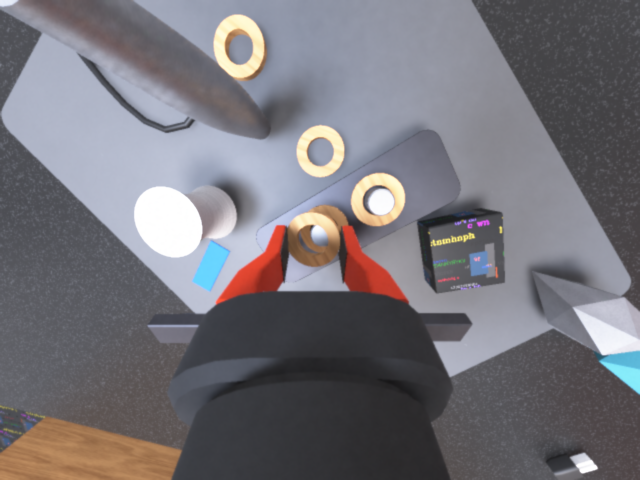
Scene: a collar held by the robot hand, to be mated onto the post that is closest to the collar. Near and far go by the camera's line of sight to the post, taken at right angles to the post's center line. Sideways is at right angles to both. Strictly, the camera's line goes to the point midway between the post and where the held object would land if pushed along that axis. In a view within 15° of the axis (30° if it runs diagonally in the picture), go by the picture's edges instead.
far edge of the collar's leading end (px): (304, 261)
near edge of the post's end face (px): (326, 225)
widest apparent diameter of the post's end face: 22 px
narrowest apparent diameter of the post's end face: 21 px
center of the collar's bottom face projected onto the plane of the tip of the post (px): (314, 237)
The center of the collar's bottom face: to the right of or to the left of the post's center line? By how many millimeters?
left, 4.5 mm
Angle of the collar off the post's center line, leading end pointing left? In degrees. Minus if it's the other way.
-5
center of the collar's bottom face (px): (314, 238)
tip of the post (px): (322, 235)
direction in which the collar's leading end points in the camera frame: [0.20, -0.26, 0.95]
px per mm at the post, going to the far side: 1.4
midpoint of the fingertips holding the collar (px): (314, 240)
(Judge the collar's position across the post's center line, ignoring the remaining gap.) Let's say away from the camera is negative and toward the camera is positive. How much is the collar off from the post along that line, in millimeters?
-3.8 mm
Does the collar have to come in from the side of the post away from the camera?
Yes
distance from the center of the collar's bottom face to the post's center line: 5.9 mm
